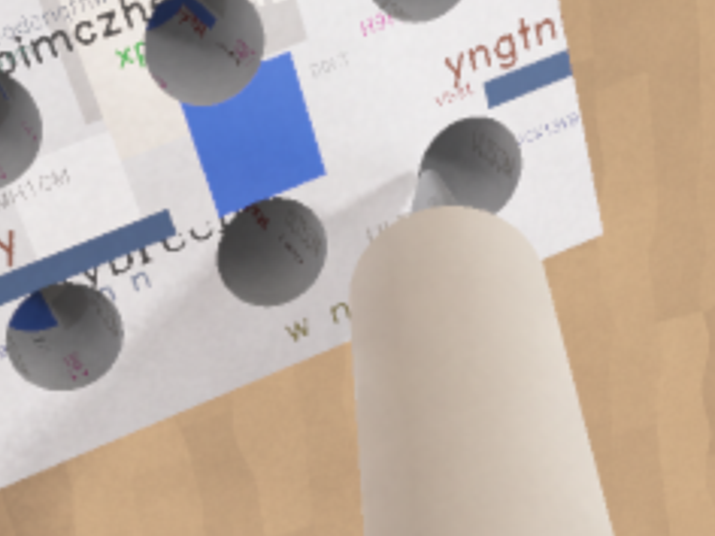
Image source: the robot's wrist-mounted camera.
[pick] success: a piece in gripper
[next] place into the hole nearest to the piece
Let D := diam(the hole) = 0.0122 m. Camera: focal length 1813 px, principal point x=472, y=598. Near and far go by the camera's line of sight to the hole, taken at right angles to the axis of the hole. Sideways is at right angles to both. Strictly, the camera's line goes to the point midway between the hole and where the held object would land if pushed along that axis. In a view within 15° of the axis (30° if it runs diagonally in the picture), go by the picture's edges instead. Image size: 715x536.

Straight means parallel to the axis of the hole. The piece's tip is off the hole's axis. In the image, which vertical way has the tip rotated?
Up

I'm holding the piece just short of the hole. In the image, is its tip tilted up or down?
Up

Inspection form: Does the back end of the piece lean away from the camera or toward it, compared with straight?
The back end leans 11.7° toward the camera.

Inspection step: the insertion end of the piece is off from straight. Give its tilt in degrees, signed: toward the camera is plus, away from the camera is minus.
-11.7°

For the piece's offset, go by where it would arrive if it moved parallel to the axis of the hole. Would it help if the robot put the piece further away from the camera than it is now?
Yes
